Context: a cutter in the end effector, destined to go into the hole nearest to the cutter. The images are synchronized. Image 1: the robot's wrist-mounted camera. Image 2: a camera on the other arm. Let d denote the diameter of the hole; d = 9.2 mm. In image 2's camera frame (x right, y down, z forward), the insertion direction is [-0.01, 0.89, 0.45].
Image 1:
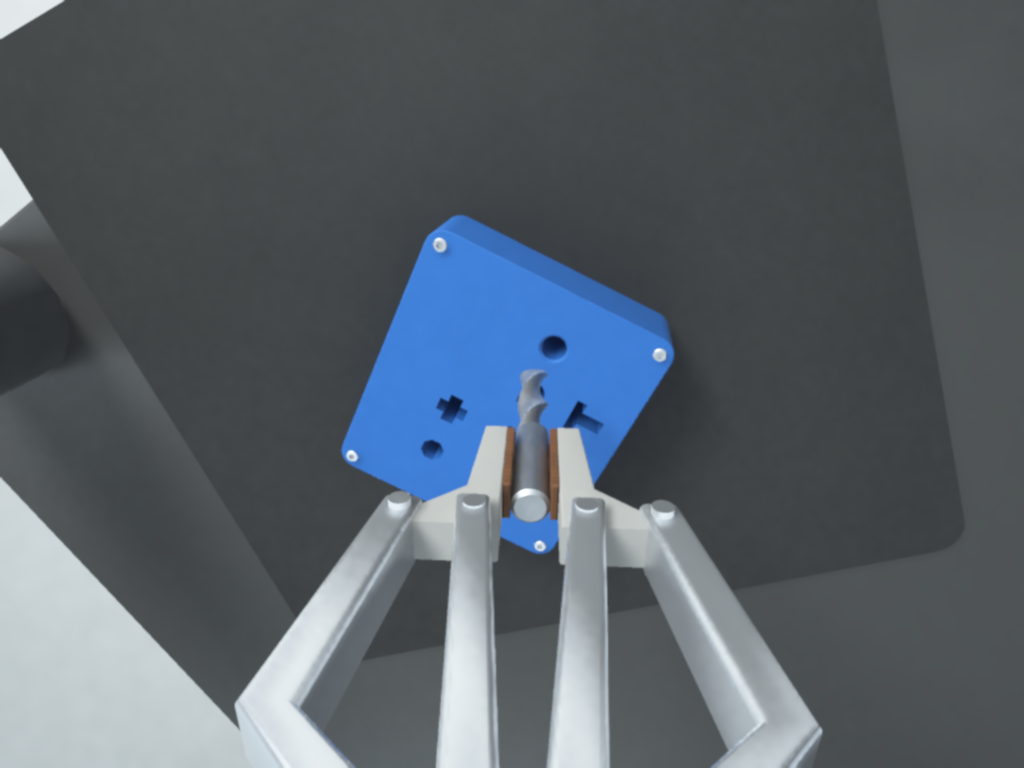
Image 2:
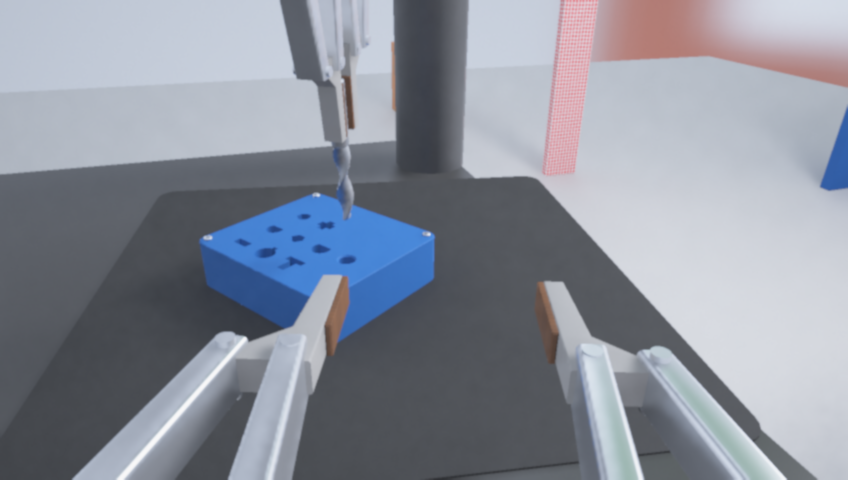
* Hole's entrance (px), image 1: (553, 348)
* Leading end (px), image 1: (534, 374)
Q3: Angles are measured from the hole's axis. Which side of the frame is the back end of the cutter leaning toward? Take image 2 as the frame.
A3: Left
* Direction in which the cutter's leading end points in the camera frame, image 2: [0.01, 0.84, 0.54]
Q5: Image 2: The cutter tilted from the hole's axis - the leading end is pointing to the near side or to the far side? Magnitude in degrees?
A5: Far side, 5.8 deg
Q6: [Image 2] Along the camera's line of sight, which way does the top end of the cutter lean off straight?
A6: Toward the camera
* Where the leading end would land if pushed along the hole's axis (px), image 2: (349, 255)
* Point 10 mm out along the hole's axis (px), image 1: (551, 359)
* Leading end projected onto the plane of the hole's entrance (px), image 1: (542, 348)
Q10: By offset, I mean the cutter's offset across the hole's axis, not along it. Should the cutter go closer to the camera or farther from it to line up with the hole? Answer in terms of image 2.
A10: Closer
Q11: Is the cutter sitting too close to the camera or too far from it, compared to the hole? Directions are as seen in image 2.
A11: Too far
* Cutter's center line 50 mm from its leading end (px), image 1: (531, 451)
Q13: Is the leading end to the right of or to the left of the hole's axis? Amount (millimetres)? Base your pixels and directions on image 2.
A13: Right, 1.5 mm
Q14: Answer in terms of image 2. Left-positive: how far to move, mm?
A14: 1.5 mm
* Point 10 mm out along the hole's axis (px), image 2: (345, 243)
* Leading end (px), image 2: (347, 216)
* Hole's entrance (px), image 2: (346, 259)
